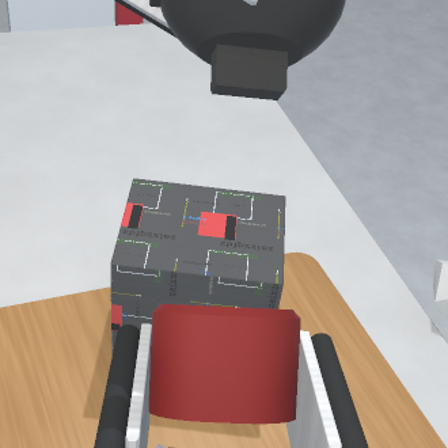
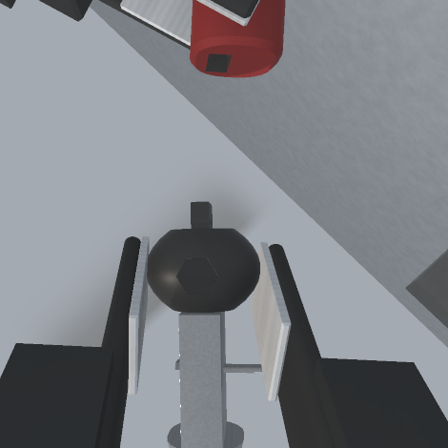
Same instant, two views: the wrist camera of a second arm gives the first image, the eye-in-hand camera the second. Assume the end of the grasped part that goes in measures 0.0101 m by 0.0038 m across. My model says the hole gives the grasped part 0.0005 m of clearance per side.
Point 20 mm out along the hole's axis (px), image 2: x=213, y=157
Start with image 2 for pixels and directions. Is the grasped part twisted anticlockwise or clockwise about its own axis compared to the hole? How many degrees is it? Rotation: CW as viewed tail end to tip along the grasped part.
Anticlockwise, 8°
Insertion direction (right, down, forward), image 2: [0.05, -1.00, -0.02]
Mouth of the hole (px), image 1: x=235, y=307
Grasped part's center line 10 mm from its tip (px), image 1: x=250, y=22
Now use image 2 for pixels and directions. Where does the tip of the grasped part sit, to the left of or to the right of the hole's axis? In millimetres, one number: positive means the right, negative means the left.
-2
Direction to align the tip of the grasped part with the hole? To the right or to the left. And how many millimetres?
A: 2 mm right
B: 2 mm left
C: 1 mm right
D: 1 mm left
A
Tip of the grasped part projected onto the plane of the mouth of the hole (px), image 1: x=237, y=307
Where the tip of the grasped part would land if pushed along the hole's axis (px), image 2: x=209, y=63
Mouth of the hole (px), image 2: x=218, y=63
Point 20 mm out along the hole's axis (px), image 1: x=242, y=167
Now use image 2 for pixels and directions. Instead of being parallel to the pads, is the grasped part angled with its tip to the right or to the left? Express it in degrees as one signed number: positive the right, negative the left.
-4
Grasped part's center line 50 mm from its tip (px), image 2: x=205, y=435
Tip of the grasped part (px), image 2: x=201, y=203
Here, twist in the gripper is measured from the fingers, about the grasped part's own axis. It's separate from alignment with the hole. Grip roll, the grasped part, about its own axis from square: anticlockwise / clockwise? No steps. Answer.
Anticlockwise
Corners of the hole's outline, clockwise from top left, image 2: x=208, y=53, x=232, y=54, x=226, y=72, x=205, y=71
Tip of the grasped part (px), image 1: x=248, y=93
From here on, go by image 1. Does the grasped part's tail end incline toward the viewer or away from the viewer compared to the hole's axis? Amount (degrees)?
Away, 4°
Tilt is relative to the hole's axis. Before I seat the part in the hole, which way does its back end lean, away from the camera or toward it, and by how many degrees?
Away from the camera, by 4 degrees.
